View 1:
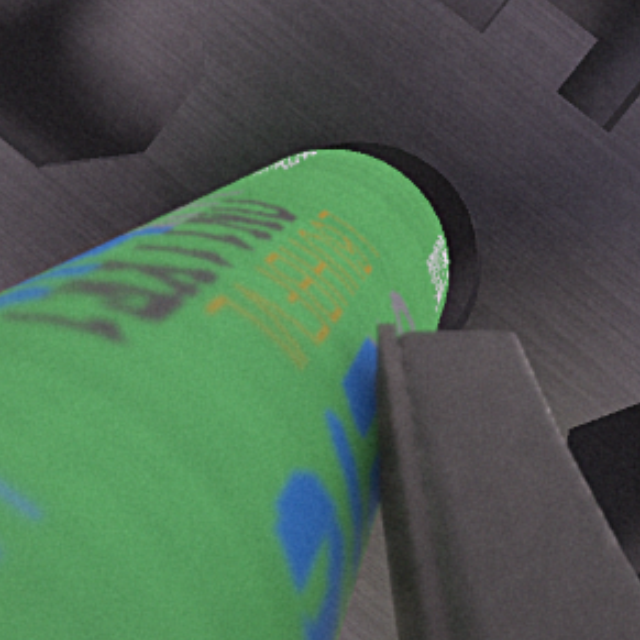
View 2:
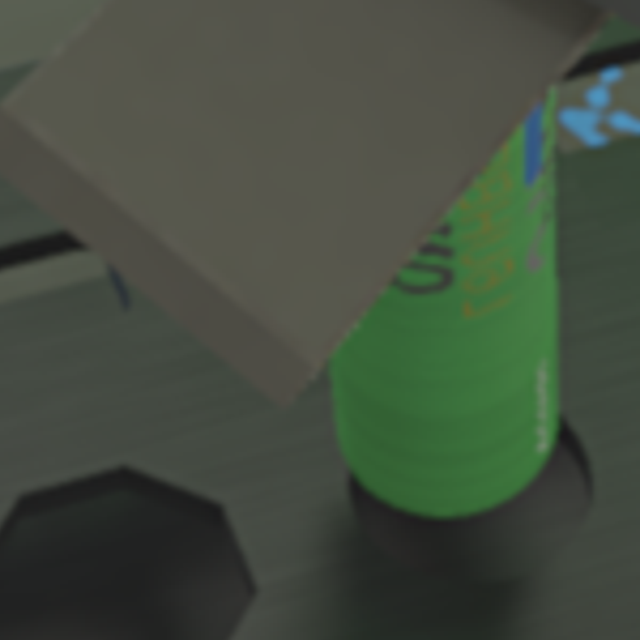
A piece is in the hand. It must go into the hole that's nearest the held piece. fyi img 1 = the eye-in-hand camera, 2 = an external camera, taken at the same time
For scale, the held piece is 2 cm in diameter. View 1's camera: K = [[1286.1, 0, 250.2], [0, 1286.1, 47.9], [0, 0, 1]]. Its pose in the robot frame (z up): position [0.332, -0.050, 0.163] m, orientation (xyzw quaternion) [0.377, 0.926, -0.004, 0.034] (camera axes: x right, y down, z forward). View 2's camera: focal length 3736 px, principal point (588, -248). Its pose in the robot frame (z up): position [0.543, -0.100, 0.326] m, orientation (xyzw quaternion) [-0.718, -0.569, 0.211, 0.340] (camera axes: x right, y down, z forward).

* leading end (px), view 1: (332, 265)
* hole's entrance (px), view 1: (359, 262)
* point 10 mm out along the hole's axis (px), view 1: (361, 284)
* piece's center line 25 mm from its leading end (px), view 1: (276, 328)
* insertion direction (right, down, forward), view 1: [0.07, -0.02, 1.00]
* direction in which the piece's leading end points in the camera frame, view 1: [0.21, 0.00, 0.98]
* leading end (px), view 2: (446, 416)
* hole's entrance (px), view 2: (470, 478)
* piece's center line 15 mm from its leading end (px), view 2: (442, 329)
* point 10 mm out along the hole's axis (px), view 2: (477, 413)
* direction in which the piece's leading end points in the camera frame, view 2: [0.00, 0.64, 0.76]
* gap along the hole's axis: 11 mm
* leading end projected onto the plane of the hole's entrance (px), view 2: (439, 489)
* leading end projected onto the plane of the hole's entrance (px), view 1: (332, 243)
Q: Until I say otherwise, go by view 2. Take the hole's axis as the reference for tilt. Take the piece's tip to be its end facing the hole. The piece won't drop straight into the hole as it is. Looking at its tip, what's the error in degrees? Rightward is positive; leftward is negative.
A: +4°
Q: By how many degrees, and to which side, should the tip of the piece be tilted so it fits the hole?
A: 4° to the left
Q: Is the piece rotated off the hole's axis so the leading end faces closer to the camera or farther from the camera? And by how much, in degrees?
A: 7 degrees farther
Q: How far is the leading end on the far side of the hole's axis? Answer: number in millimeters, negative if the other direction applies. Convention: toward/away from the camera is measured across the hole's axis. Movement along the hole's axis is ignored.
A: -1
